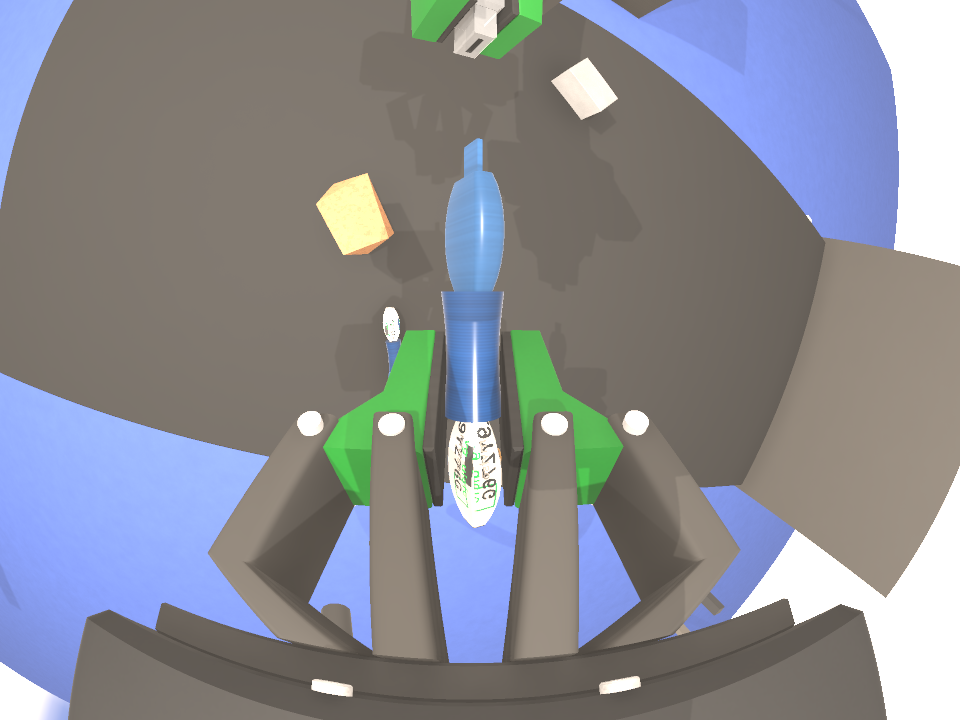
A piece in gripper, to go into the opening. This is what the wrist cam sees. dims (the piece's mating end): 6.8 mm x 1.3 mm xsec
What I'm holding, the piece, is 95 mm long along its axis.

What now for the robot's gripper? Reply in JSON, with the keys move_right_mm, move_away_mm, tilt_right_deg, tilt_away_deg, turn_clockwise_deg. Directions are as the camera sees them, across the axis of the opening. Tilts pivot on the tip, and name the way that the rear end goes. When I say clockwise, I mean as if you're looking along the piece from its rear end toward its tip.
{"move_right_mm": 0.0, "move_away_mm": 0.0, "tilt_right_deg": 0, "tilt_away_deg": 0, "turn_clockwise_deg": 0}

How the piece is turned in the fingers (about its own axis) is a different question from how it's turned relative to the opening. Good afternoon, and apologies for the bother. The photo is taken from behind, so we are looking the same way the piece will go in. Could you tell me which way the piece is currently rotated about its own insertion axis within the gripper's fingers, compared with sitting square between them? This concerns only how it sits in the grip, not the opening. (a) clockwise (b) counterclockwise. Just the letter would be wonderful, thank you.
a

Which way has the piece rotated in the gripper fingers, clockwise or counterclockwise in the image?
Clockwise
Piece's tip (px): (473,143)
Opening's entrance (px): (474,45)
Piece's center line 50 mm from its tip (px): (472,355)
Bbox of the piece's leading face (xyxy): [464, 137, 482, 148]
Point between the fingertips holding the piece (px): (472,365)
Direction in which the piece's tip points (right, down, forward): [0.00, -0.98, -0.17]
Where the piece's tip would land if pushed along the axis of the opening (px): (474,45)
